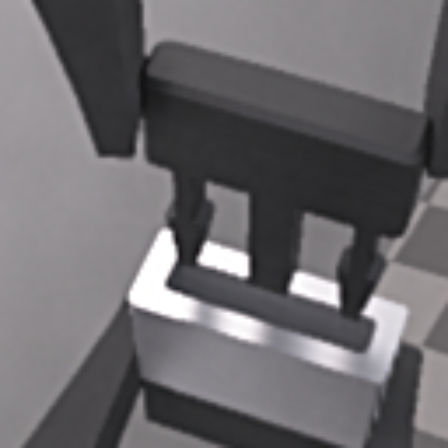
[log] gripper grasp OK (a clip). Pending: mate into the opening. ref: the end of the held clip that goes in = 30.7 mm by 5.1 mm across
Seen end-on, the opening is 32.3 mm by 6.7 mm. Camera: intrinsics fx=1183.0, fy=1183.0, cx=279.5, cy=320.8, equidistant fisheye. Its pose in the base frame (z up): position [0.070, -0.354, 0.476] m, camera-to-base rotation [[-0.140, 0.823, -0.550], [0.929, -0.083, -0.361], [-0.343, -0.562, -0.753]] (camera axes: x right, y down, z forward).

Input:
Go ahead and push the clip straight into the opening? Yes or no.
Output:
Yes. It's lined up and straight, so slide it straight in.
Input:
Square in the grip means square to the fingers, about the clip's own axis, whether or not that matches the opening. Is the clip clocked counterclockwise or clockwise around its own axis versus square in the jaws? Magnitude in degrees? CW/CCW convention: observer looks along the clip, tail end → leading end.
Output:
Clockwise, 16 degrees
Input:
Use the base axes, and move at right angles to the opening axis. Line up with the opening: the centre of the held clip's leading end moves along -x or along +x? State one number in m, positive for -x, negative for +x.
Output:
0.0000
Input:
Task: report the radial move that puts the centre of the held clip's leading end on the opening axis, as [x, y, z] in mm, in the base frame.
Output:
[0.0, -0.1, 0.1]
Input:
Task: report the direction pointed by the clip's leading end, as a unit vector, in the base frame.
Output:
[-0.06, -0.39, -0.92]
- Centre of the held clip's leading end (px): (272, 278)
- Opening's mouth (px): (269, 304)
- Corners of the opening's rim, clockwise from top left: (176, 253), (379, 319), (366, 356), (159, 288)
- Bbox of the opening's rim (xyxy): [159, 253, 379, 356]
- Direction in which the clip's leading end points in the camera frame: [-0.04, 0.50, 0.86]
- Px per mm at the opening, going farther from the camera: 5.8
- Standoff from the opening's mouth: 0.0072 m
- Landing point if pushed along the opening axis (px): (270, 304)
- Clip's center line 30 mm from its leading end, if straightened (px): (282, 145)
